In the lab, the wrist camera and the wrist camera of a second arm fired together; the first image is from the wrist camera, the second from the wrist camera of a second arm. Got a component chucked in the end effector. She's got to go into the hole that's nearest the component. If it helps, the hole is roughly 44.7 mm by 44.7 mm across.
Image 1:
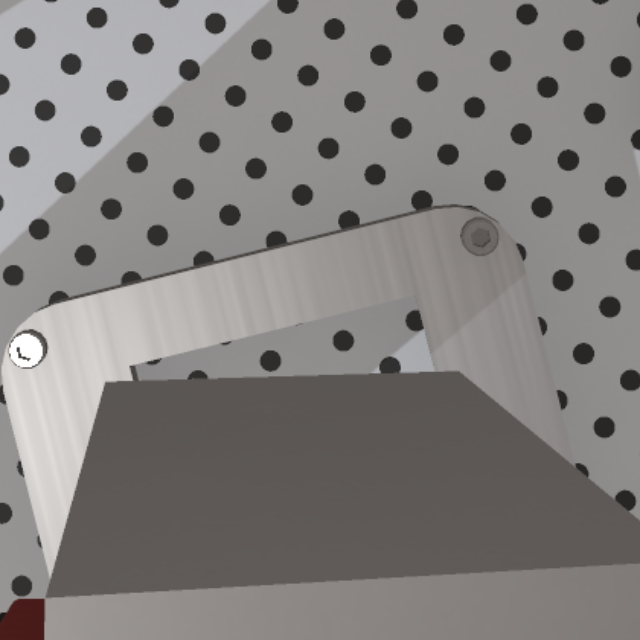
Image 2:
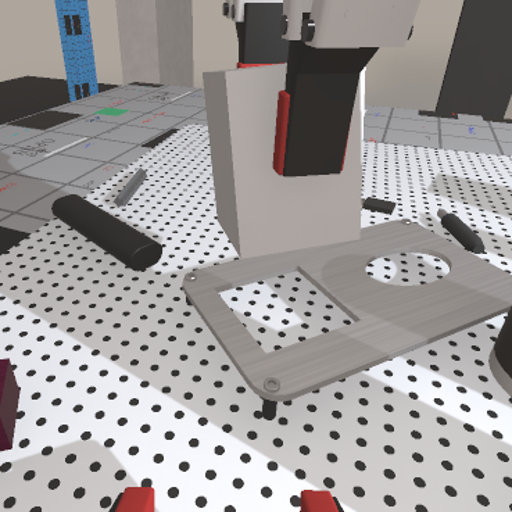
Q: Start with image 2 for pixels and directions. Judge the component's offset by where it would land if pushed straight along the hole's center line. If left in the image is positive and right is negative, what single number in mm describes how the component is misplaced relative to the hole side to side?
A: +4 mm
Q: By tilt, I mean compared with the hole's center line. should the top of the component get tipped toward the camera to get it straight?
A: yes
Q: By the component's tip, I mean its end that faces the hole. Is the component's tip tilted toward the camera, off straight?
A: Yes.
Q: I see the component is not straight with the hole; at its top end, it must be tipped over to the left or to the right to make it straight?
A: It must be tipped to the right.
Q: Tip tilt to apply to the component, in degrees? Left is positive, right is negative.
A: +8°
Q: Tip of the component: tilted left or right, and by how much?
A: Right by 8°
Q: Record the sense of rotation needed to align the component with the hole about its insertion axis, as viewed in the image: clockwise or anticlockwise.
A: anticlockwise
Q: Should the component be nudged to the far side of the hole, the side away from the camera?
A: Yes
